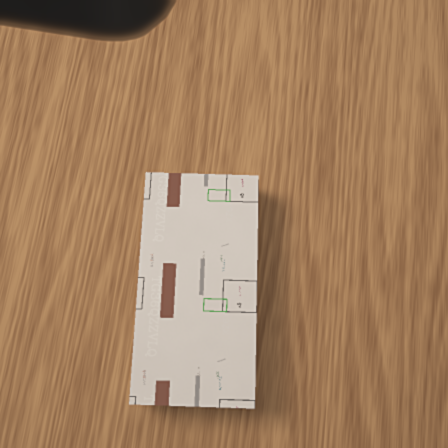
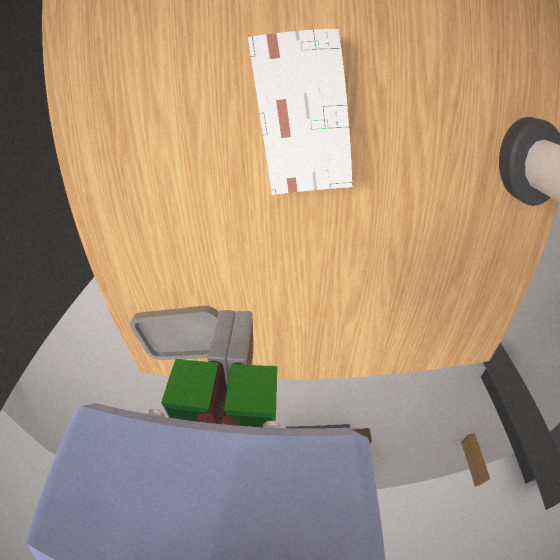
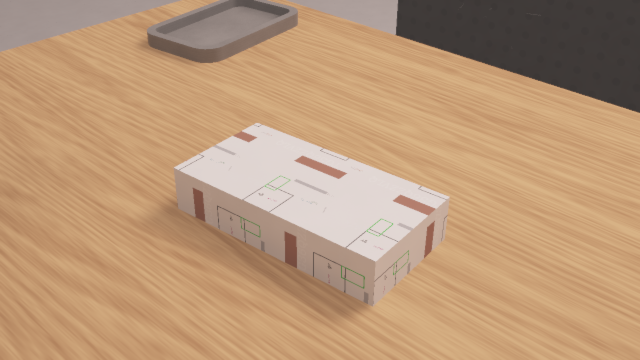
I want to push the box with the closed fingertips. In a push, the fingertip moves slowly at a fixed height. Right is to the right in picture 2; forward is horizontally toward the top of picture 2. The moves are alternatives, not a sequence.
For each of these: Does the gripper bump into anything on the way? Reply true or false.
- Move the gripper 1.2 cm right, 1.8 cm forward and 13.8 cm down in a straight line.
true
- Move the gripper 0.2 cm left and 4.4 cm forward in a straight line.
false
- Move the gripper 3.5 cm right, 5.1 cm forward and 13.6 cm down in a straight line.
true
